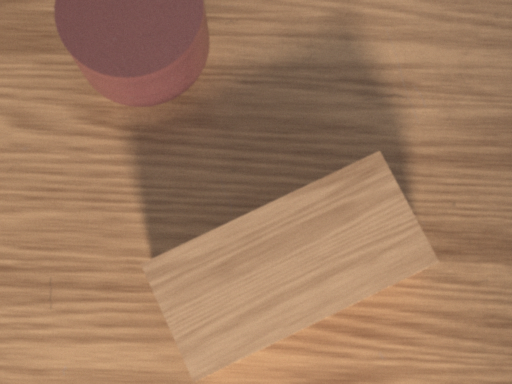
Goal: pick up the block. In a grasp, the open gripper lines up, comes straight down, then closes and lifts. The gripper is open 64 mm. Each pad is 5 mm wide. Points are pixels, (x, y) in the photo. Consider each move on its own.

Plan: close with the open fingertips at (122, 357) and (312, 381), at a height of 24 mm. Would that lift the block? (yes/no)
no

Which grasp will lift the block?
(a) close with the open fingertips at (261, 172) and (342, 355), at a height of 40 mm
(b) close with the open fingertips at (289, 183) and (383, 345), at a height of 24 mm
(b)

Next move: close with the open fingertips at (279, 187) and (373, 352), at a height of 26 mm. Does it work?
Yes

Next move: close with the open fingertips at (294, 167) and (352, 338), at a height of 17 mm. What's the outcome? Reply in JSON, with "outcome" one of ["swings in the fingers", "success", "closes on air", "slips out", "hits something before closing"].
{"outcome": "success"}

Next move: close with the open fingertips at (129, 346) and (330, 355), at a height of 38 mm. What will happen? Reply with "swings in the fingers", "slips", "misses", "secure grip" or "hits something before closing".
misses

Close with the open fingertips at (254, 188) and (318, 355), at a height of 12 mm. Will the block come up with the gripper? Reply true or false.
true

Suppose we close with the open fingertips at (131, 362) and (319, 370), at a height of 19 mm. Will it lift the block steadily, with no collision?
No.

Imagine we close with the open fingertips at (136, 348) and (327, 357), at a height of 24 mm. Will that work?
No.

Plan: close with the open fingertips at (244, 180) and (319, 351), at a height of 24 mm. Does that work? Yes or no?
Yes

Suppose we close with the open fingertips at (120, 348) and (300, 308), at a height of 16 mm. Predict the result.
A finger hits the block on the way in.
